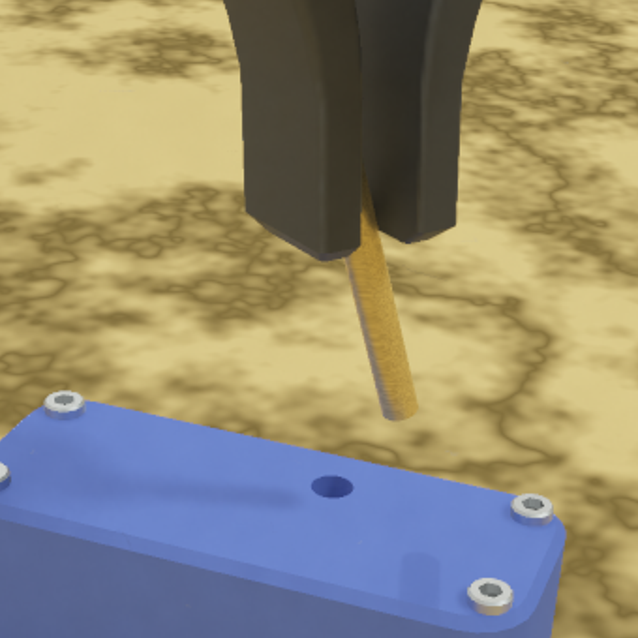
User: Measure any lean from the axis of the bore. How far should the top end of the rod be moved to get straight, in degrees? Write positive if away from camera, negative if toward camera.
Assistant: +8°
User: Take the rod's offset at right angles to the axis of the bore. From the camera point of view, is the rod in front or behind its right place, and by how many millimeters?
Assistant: In front, 7.2 mm
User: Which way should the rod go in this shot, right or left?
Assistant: It should go left.
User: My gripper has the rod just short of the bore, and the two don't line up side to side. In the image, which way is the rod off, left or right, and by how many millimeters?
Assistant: Right, 8.5 mm
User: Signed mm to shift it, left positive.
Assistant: 8.5 mm
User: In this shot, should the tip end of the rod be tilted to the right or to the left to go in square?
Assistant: It should be tilted to the left.
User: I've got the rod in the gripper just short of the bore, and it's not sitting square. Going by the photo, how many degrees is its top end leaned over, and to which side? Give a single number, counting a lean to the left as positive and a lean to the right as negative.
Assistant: 14°
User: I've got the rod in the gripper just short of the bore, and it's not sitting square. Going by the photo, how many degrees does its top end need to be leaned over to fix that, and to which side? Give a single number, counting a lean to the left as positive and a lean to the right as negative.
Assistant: -14°
